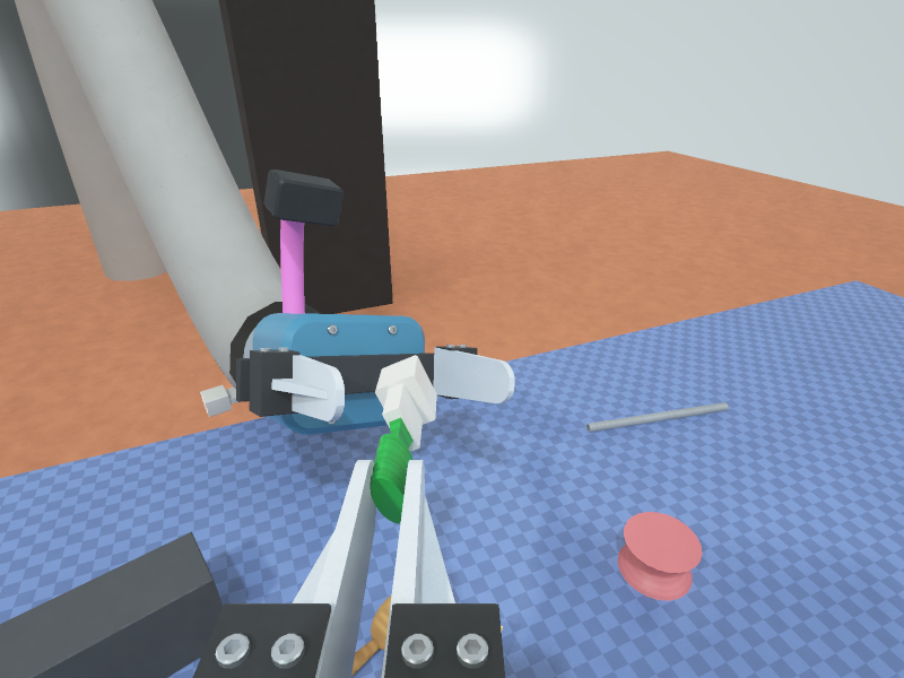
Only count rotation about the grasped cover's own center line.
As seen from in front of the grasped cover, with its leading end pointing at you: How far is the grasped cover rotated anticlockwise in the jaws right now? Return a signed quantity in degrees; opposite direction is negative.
-23.6
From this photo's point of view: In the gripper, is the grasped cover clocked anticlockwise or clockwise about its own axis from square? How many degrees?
anticlockwise, 23.6°
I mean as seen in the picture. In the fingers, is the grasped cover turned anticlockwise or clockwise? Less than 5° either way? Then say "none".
anticlockwise
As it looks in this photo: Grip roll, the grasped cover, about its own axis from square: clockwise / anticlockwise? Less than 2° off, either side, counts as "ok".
anticlockwise
